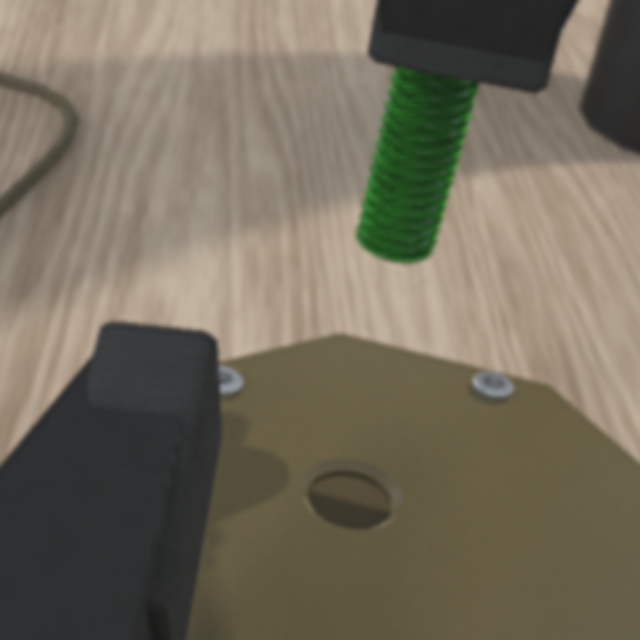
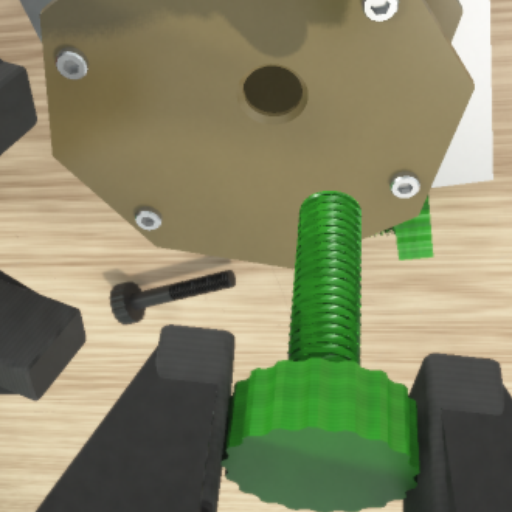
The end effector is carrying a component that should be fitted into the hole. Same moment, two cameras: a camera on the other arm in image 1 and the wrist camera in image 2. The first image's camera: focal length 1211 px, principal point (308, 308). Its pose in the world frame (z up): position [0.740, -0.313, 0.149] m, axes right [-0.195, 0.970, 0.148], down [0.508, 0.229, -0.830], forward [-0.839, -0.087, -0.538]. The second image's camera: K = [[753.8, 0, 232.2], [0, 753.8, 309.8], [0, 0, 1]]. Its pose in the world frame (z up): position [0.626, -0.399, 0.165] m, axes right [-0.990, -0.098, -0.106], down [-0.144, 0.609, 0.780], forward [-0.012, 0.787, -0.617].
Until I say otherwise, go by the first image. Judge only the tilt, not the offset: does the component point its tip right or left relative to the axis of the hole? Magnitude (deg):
1.7° left
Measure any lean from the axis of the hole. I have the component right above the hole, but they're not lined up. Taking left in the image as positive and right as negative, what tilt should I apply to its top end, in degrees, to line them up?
1.7°
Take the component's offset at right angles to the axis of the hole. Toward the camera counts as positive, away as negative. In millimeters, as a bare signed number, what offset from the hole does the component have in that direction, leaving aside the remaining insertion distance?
-11.2
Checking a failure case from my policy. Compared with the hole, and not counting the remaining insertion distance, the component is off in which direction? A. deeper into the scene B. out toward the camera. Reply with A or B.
A
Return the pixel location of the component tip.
(394, 243)
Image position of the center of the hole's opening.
(351, 492)
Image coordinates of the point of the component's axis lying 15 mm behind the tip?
(422, 130)
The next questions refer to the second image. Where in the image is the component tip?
(330, 211)
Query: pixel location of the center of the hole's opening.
(272, 95)
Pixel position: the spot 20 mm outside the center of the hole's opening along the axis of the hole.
(263, 168)
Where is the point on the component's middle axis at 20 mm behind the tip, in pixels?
(325, 313)
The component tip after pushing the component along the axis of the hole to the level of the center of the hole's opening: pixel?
(334, 96)
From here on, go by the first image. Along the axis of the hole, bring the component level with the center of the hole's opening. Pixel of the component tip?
(352, 436)
